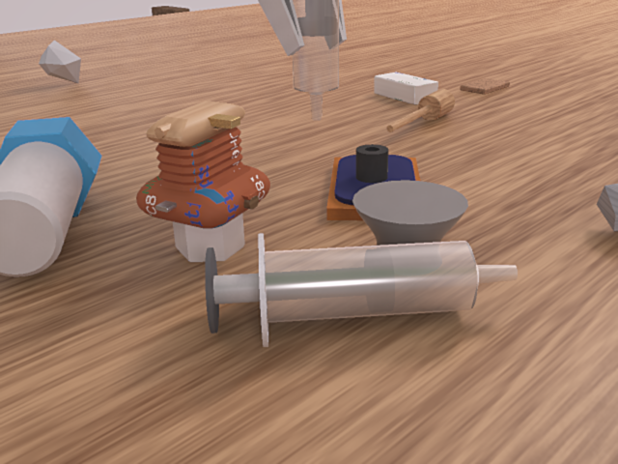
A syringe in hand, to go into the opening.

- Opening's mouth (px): (372, 149)
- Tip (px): (316, 119)
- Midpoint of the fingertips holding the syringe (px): (317, 47)
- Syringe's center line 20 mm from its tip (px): (315, 75)
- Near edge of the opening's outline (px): (372, 151)
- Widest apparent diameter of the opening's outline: 14 px
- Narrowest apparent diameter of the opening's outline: 4 px
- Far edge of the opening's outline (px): (372, 147)
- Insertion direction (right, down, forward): [0.02, 0.90, 0.43]
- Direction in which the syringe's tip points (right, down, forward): [0.02, 0.90, 0.43]
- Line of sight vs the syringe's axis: 75°
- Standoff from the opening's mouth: 7.0 mm
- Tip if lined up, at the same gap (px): (372, 133)
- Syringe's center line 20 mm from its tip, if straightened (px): (315, 75)
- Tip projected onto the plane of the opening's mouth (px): (316, 133)

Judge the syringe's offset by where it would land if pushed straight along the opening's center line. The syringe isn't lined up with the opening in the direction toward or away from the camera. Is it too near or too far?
Too far

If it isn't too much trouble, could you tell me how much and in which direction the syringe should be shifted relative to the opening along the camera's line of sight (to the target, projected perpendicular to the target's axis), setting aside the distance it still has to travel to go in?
24.0 mm toward the camera
